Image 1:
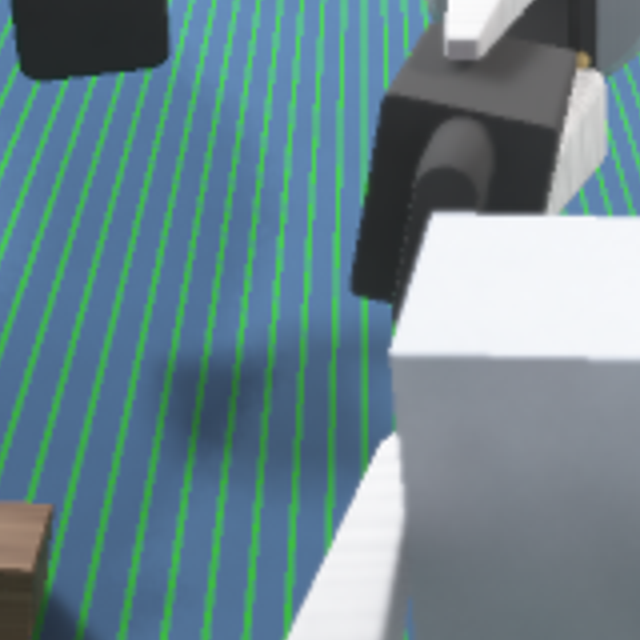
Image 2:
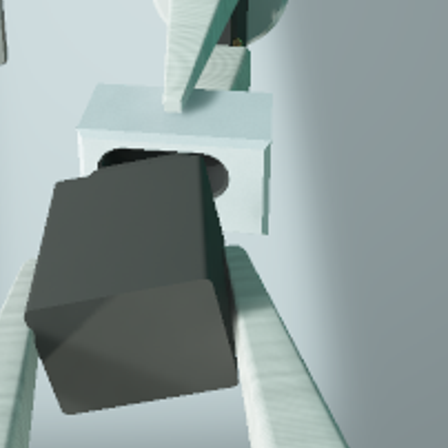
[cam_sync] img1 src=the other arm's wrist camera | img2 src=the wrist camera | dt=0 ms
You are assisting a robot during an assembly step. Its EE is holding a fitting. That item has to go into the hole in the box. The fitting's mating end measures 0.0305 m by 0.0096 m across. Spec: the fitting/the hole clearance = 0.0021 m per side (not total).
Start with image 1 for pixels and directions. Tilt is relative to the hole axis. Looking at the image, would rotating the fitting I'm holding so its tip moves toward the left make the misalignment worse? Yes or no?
Yes
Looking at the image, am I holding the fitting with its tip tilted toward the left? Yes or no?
Yes
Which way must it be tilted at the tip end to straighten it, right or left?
right
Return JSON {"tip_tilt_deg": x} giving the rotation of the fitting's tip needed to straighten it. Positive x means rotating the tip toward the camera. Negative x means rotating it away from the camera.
{"tip_tilt_deg": -8}
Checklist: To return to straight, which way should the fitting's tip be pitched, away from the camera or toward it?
The tip should be pitched 8° away from the camera.
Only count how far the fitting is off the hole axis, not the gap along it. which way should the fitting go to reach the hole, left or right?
right
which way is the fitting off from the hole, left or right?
left
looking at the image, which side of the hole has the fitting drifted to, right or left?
left
